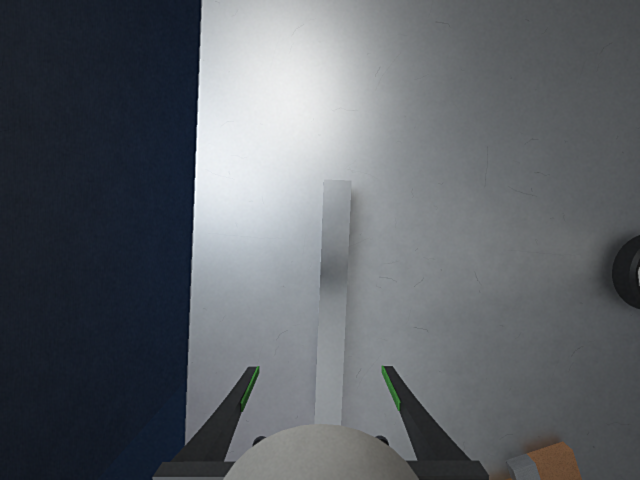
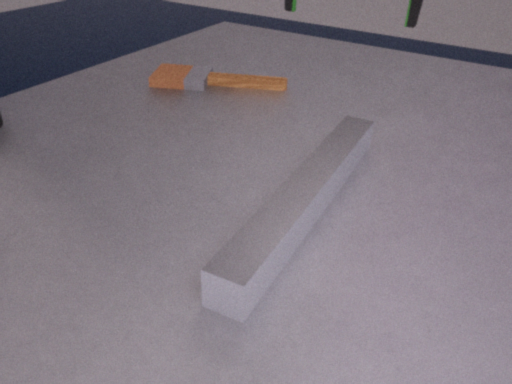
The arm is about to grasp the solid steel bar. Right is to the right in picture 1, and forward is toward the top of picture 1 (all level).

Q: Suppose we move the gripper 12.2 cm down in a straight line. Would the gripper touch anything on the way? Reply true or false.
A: false
